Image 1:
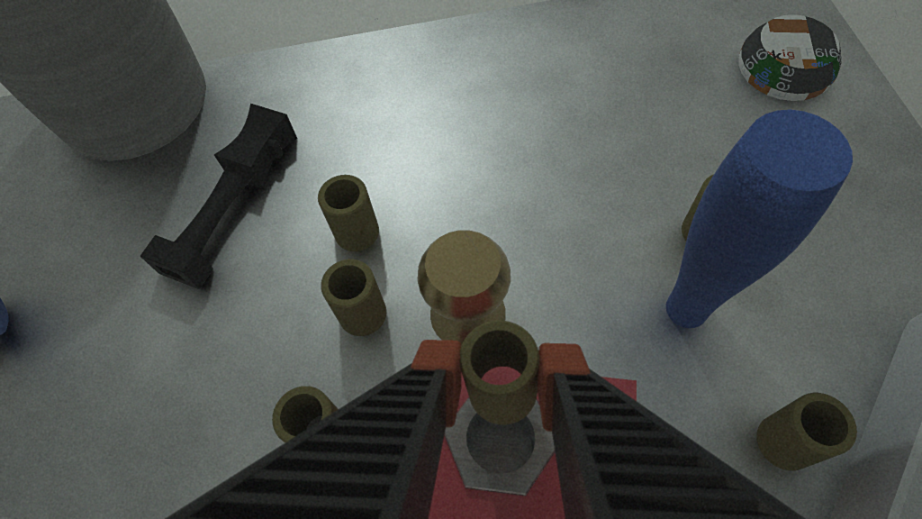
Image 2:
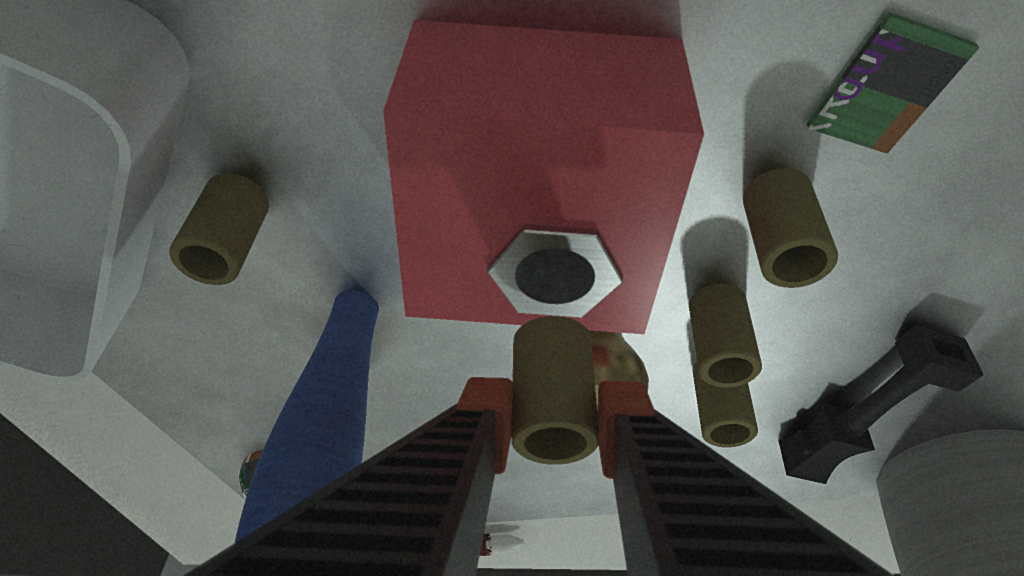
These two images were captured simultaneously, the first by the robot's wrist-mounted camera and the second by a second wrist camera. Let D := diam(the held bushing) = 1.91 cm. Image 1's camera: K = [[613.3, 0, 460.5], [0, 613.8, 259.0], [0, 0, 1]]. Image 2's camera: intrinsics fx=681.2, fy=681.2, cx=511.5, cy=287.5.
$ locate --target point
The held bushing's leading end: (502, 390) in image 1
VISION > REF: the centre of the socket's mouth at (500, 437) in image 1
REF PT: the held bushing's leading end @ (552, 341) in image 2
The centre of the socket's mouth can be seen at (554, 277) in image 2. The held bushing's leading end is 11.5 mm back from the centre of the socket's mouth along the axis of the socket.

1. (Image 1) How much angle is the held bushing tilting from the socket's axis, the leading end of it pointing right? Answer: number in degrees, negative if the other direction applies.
2
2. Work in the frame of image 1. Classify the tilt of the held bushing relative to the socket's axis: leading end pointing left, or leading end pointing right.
right
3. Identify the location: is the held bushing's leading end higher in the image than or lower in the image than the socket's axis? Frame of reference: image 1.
higher
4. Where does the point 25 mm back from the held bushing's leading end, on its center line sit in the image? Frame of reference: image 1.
(499, 361)
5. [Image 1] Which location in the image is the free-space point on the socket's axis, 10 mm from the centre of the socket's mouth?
(500, 429)
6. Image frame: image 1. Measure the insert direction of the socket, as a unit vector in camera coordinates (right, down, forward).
[0.05, 0.47, 0.88]
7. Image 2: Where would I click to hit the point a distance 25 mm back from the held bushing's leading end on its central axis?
(555, 430)
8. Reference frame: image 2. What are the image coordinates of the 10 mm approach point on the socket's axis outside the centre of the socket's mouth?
(554, 308)
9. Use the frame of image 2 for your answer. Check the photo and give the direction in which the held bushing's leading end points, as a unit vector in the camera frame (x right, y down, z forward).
[0.02, -0.73, 0.68]
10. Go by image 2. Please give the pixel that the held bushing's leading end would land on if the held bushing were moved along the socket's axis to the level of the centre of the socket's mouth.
(553, 306)
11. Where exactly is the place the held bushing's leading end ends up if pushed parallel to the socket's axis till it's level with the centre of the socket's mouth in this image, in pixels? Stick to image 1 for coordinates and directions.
(502, 401)
